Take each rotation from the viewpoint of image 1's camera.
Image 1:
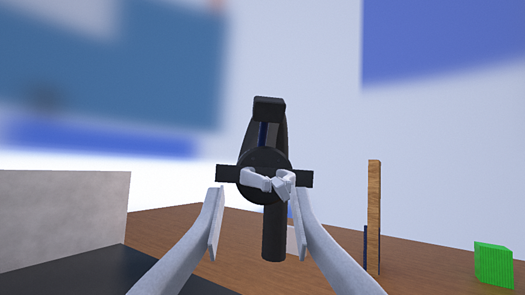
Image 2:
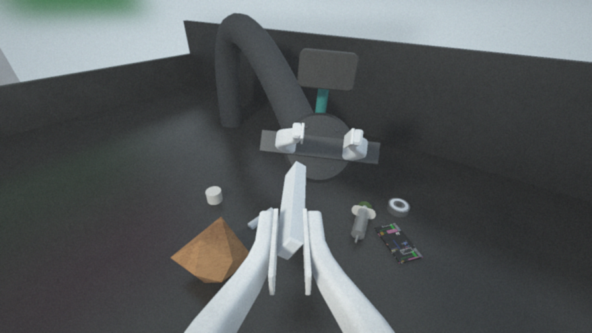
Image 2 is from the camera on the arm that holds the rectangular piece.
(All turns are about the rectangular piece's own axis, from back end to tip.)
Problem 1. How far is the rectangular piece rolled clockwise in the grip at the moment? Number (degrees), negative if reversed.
-31

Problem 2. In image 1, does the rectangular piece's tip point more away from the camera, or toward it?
toward

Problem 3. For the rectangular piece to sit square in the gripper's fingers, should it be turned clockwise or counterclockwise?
clockwise
